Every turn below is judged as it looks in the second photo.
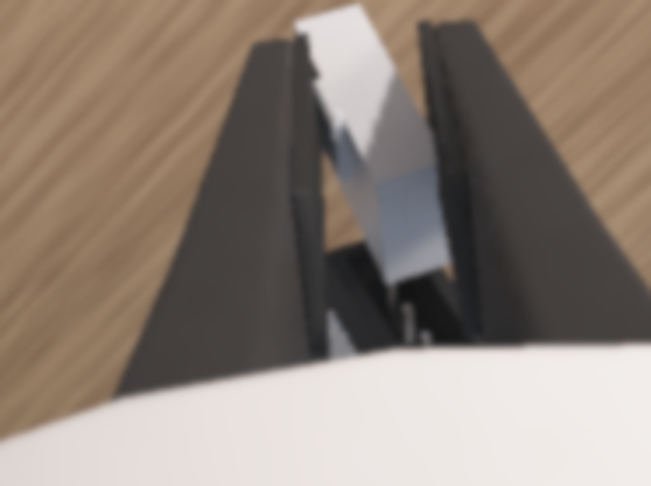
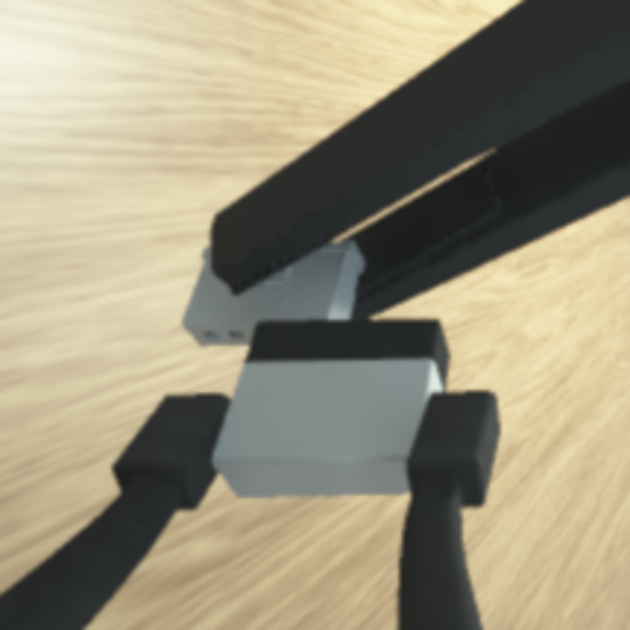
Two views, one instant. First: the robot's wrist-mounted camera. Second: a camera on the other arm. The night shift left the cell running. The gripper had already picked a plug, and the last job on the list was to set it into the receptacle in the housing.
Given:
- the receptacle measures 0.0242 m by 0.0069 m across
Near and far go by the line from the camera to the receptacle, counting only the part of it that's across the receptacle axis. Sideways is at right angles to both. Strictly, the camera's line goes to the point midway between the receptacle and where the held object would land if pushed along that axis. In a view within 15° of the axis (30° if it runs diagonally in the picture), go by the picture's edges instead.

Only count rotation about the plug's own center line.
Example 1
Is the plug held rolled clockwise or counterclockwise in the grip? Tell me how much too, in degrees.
clockwise, 15.5 degrees

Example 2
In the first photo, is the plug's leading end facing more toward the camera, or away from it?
away

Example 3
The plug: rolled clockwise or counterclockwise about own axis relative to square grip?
clockwise

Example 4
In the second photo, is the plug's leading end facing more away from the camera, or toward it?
toward
